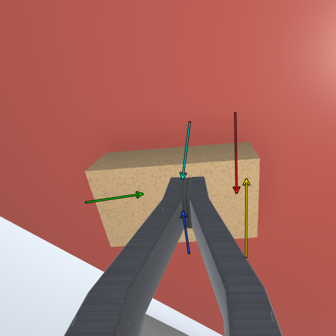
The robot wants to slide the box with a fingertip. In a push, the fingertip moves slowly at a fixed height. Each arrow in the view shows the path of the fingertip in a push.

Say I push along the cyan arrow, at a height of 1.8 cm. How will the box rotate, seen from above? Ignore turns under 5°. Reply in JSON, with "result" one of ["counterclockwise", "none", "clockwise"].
{"result": "none"}
